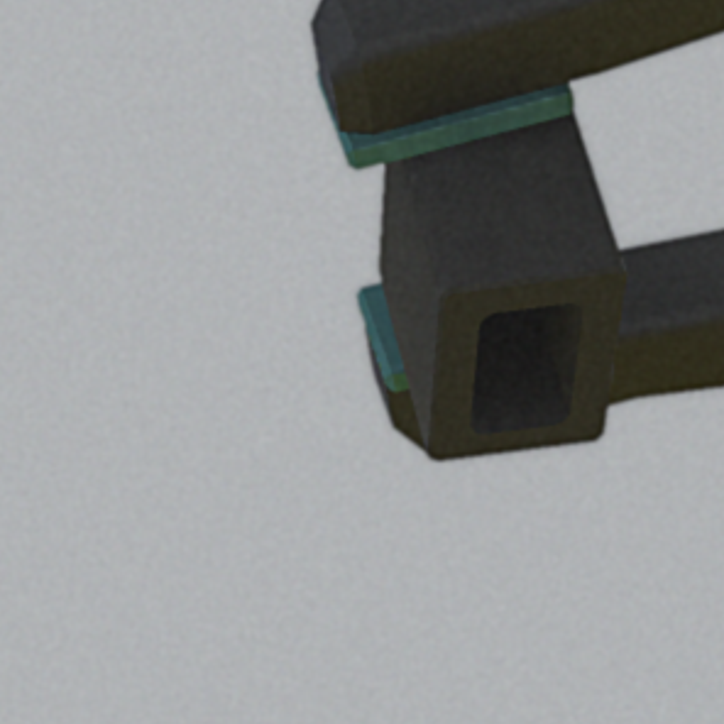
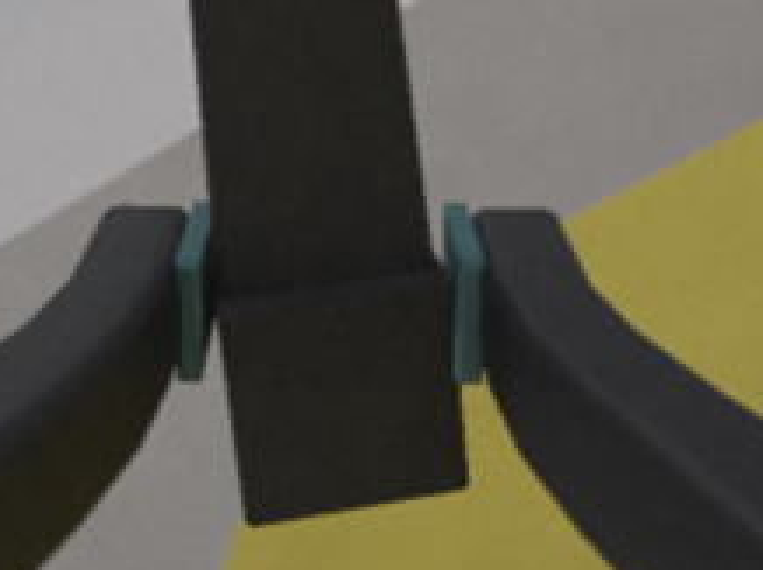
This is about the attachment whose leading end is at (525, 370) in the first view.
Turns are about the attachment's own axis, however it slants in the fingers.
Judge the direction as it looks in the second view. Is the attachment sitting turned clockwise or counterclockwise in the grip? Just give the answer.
Counterclockwise
